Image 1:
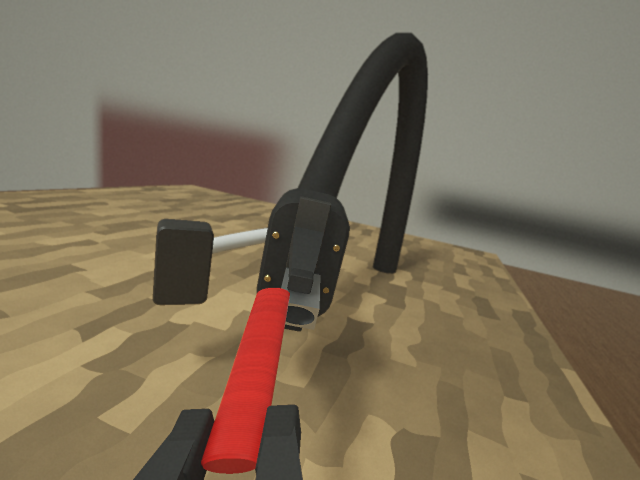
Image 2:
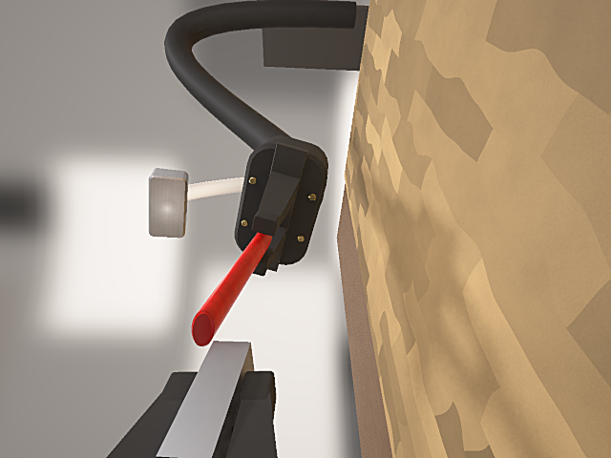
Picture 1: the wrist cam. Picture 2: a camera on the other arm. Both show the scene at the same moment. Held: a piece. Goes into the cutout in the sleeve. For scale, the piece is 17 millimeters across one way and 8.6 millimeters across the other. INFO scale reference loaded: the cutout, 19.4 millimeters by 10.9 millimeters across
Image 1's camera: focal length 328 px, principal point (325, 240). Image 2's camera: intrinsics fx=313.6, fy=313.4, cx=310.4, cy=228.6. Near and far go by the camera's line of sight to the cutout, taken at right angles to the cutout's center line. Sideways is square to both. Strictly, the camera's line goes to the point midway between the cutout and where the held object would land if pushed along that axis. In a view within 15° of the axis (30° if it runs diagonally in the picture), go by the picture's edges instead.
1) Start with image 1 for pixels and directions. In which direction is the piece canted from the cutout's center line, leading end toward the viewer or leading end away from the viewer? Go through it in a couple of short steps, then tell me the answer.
Leading end at (273, 294)
50 mm back along its center line: (254, 371)
If it were straight, that would be at (253, 364)
The difference has a component of 7.1 px away from the viewer
At about 2.18 px/mm, that's 7.1 / 2.18 = 3.3 mm
Its back end leans asin(3.3 / 50) = 4° that way, so its leading end points toward the viewer
Answer: Toward

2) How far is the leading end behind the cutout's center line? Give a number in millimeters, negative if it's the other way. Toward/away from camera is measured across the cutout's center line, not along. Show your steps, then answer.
Image 1: leading end at (273, 294), cutout at (296, 315)
Image 2: leading end at (201, 330), cutout at (235, 364)
Let g be the gap along the axis, d the offset away from image 1's camera, and s the offset to the right in image 1
s ≈ -13.7 mm
In image 1 it looks -9.0 mm out along the axis: 0.56 g + 0.83 d + 0.06 s = -9.0
In image 2 it looks -15.3 mm across the axis (right is positive): 0.93 d + 0.36 s = -15.3
Solving: g = 1.9 mm, d = -11.1 mm
Answer: -11.1

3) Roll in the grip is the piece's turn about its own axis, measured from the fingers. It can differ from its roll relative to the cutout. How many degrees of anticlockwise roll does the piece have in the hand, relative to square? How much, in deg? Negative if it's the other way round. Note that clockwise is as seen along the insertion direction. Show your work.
Across its leading end, its midline runs from (258, 294) to (288, 293)
Square in the fingers, that would run from (258, 294) to (288, 293)
So it's rolled about 0°
Answer: 0

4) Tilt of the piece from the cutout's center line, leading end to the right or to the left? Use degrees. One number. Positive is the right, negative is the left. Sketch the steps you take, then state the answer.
Leading end at (273, 294)
50 mm back along its center line: (254, 371)
If it were straight, that would be at (253, 364)
The difference has a component of 2.2 px to the right
At about 2.78 px/mm, that's 2.2 / 2.78 = 0.8 mm
Its back end leans asin(0.8 / 50) = 1° that way, so its leading end points to the left
Answer: -1

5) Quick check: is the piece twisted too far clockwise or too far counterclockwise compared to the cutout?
counterclockwise
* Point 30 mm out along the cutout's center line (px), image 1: (290, 354)
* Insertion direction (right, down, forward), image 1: [0.00, -0.35, 0.93]
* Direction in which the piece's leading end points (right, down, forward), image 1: [0.00, -0.42, 0.91]
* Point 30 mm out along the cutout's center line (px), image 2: (254, 312)
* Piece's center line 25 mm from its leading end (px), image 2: (228, 291)
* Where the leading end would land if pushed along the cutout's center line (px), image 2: (199, 333)
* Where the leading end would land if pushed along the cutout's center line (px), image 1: (273, 292)
